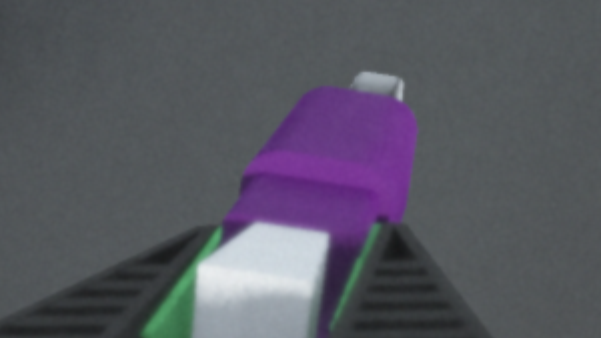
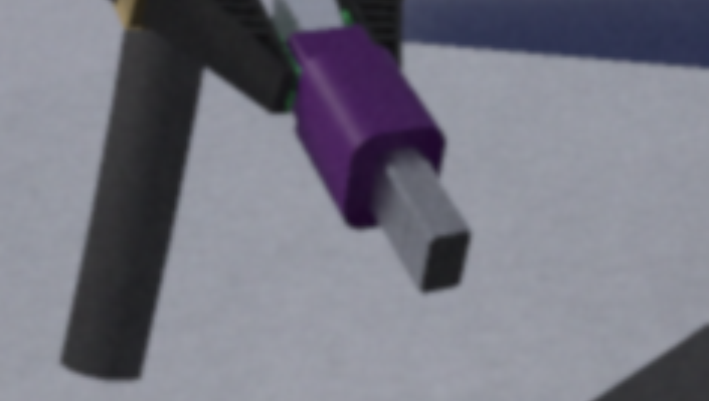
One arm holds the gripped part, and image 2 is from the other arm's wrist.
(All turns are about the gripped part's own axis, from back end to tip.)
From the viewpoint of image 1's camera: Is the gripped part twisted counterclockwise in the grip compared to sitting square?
No

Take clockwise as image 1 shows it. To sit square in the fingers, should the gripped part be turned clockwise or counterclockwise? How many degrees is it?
Counterclockwise, 11°
